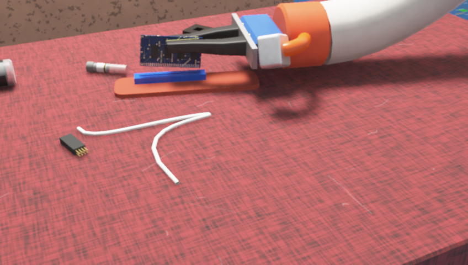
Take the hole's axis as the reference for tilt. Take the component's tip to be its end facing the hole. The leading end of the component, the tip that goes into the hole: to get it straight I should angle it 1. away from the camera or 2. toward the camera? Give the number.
1

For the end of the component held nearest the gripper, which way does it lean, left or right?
right
